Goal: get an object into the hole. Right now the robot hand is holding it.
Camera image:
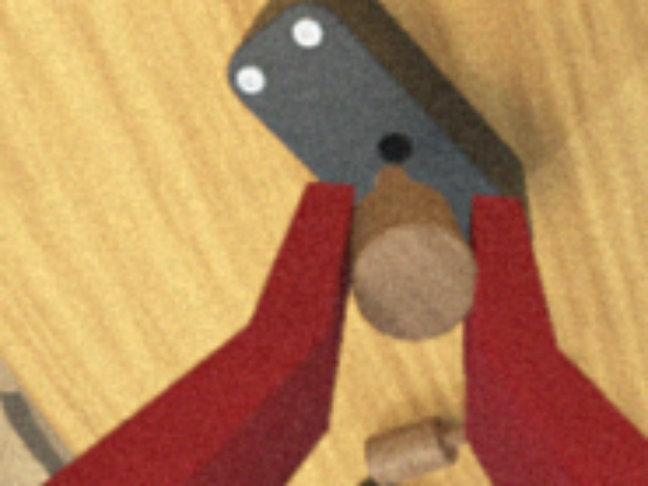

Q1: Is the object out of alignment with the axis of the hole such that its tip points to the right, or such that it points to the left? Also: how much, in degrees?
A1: Left, 5°

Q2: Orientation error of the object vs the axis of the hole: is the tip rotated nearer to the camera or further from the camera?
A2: Further
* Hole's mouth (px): (395, 149)
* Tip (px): (391, 181)
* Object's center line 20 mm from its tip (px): (398, 213)
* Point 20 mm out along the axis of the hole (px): (387, 210)
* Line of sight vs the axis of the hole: 29°
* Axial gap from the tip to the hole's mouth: 11.3 mm
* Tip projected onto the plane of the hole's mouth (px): (395, 148)
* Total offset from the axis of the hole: 0.2 mm
